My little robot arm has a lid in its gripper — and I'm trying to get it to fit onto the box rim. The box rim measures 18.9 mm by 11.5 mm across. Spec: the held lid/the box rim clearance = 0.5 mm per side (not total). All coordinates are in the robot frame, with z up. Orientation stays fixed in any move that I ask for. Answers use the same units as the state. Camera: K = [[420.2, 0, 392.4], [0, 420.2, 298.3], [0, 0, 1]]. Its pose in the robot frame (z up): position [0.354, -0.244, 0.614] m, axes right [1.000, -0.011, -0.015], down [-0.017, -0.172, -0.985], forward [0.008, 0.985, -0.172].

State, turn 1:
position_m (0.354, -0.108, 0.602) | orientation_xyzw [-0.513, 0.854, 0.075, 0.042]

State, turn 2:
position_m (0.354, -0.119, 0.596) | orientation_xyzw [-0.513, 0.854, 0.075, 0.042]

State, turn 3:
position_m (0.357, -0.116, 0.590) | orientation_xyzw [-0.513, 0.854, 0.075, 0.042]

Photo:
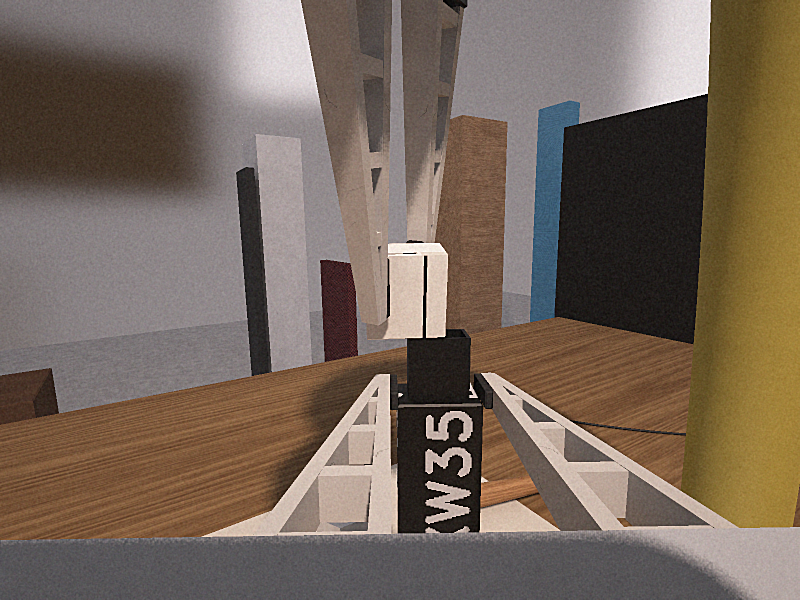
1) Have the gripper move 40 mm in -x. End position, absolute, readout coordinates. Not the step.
(0.317, -0.116, 0.590)
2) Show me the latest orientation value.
[-0.513, 0.854, 0.075, 0.042]
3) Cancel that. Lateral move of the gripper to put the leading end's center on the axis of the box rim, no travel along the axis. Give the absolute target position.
(0.367, -0.117, 0.590)
